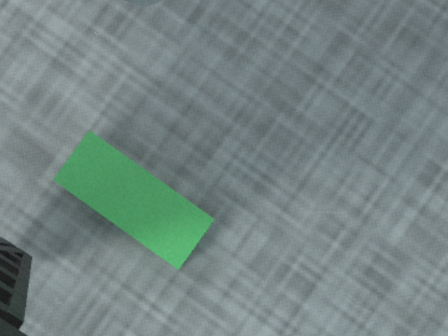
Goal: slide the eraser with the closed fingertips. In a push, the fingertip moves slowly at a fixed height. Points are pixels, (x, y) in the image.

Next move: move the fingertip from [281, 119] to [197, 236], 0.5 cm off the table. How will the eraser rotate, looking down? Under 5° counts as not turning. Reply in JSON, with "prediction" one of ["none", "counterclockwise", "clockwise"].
{"prediction": "clockwise"}

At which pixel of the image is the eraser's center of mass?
[136, 200]

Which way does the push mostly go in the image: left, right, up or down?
down
